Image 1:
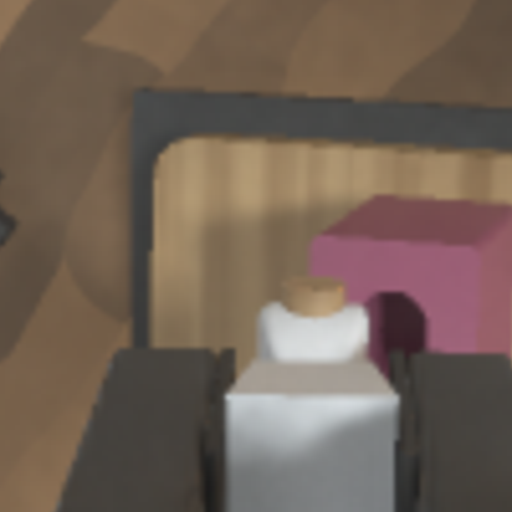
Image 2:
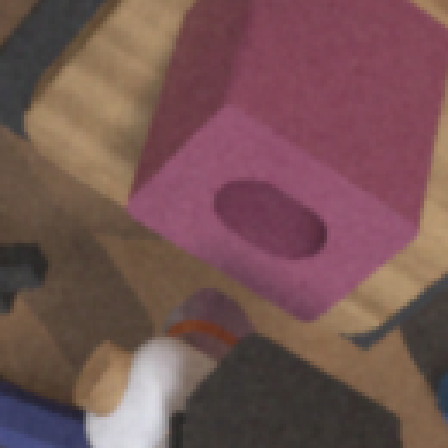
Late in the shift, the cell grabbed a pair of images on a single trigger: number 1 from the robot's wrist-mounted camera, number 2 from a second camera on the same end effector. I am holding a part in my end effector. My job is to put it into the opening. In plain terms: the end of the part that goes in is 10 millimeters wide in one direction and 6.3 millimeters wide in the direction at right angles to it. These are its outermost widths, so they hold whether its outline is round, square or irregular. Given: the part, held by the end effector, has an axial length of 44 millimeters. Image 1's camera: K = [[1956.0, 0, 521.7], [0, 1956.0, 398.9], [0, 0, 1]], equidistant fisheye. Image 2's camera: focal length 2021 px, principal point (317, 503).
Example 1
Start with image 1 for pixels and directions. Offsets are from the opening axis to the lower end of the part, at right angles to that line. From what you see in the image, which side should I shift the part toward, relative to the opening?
The right
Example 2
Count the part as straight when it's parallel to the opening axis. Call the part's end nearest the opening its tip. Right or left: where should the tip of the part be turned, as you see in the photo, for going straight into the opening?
right
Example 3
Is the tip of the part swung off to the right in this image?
No.
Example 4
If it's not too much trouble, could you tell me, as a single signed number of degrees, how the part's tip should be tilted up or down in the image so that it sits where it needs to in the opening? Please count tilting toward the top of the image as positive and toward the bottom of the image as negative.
-1.7°
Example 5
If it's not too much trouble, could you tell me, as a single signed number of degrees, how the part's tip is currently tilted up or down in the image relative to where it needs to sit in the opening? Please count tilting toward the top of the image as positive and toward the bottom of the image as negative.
+1.7°
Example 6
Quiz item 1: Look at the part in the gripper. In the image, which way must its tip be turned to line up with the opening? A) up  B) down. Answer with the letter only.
B
